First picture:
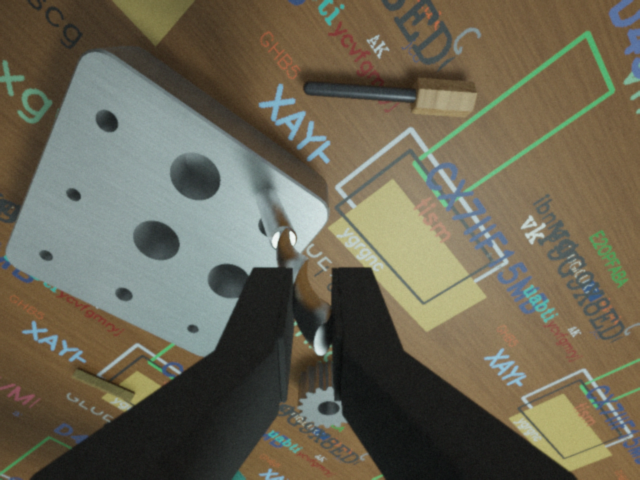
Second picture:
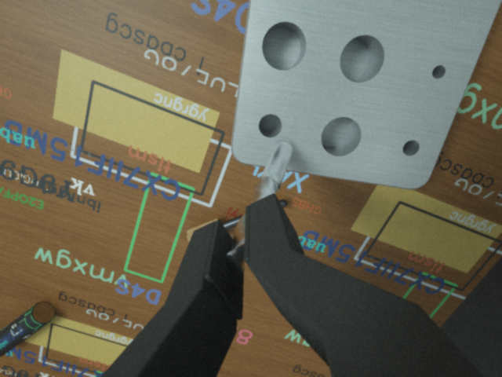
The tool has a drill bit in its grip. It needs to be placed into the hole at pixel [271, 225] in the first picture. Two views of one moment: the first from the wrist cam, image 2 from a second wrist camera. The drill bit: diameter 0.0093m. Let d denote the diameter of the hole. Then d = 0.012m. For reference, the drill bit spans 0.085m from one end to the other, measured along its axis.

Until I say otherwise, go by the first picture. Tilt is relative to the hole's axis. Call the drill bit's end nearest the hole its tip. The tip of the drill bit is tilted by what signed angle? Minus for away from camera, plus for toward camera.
-6°
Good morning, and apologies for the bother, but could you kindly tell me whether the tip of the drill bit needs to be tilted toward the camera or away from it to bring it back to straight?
Toward
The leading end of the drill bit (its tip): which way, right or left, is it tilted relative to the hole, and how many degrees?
Left, 14°
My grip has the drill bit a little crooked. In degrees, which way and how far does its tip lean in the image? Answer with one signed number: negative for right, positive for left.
14°
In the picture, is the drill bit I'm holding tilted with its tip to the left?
Yes
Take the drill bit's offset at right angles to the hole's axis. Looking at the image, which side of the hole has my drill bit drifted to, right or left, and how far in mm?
Left, 5.1 mm
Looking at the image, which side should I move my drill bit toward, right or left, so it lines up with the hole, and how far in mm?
Right, 5.1 mm
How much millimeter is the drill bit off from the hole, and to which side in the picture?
5.1 mm to the left
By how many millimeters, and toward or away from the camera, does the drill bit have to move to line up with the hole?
12.9 mm away from the camera.
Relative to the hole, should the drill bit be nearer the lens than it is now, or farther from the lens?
Farther
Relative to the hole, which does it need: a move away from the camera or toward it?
away
